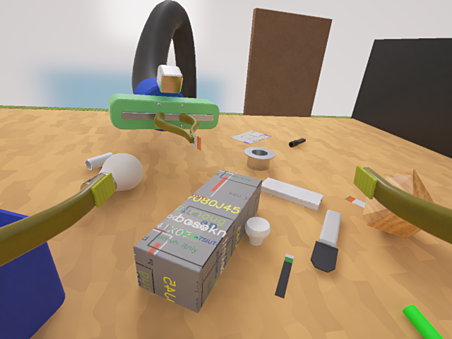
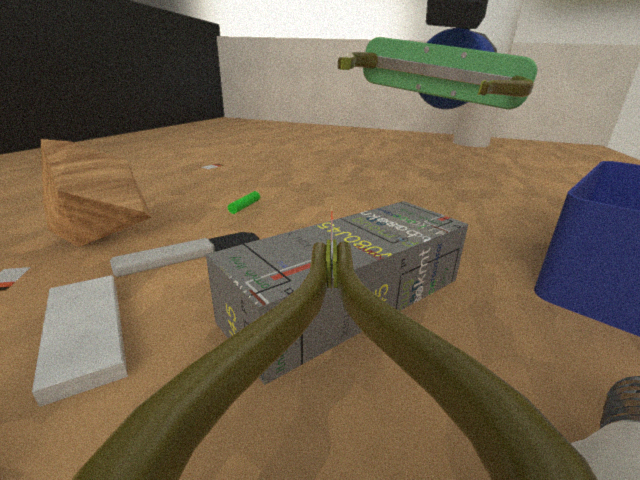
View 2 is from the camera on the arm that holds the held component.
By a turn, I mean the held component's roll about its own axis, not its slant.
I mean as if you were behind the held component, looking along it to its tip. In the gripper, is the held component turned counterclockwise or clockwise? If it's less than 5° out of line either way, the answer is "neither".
neither
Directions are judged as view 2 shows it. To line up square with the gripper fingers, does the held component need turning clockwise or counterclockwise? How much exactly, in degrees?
Counterclockwise, 2°
